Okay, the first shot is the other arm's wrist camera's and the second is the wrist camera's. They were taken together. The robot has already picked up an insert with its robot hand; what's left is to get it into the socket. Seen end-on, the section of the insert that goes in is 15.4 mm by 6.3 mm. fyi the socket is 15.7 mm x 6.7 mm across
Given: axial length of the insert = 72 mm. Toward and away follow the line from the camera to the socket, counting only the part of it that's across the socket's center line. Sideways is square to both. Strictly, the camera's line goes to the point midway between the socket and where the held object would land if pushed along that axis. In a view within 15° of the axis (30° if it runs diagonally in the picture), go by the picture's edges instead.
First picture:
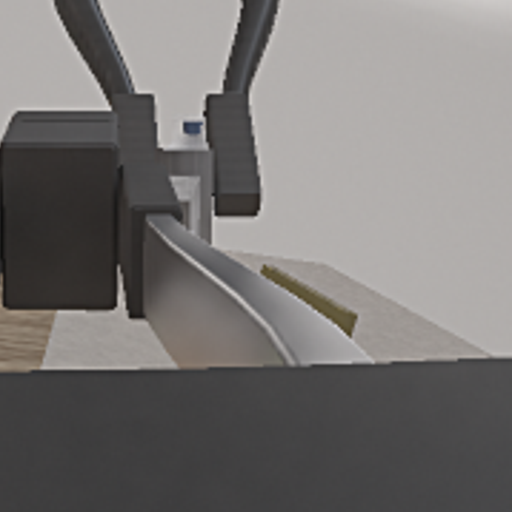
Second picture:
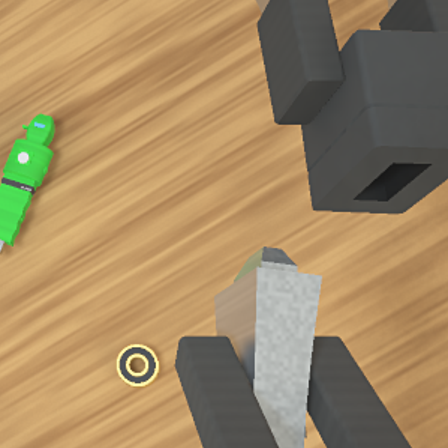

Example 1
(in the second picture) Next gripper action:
Swing the insert's rear end 7.7 degrees right and 2.7 degrees toward the camera, pivoting on its leading end. Move the insert 22.6 mm right. Then guide it straight in.
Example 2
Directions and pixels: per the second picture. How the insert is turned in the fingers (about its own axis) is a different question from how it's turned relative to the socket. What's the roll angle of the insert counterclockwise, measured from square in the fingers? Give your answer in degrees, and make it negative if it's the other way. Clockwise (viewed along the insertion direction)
0.6
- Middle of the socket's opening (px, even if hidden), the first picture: [65, 187]
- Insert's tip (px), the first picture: [181, 221]
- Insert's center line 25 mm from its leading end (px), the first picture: [186, 197]
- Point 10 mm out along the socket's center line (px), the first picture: [68, 173]
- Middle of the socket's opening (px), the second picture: [390, 183]
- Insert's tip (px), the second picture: [264, 253]
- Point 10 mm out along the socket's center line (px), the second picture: [399, 234]
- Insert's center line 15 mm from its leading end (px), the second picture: [262, 331]
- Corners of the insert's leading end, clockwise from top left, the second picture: [249, 257], [263, 246], [281, 248], [266, 259]
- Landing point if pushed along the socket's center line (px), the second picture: [259, 199]
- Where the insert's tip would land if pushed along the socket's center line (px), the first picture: [184, 239]
